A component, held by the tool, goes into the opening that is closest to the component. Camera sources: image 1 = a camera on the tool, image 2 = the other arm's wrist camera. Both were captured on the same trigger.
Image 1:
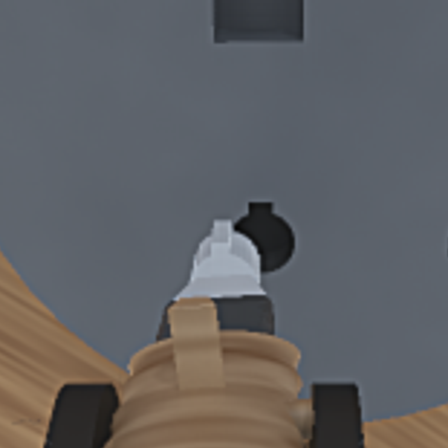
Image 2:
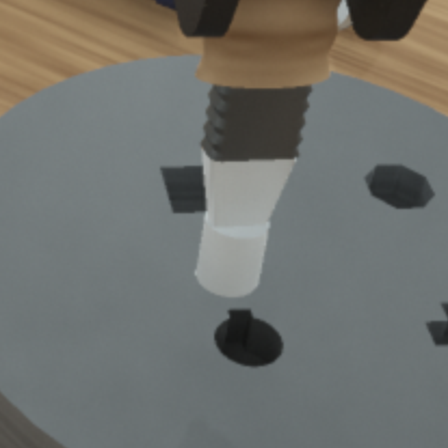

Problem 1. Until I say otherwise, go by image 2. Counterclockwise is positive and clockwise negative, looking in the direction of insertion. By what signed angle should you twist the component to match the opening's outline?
-4°

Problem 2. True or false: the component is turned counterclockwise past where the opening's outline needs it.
True

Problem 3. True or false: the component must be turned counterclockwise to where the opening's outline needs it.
False

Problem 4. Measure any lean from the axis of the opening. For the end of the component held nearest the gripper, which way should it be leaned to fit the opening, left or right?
right

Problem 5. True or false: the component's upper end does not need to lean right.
false

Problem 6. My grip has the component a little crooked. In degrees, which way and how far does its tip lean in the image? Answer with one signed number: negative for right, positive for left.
-3°

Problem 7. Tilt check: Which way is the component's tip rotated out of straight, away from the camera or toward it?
The tip is rotated 7° toward the camera.

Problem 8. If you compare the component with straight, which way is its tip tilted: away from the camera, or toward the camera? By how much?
Toward the camera, 7 degrees

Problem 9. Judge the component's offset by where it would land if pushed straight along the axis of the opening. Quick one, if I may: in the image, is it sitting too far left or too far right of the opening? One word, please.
left

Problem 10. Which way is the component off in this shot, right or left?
It's off to the left.
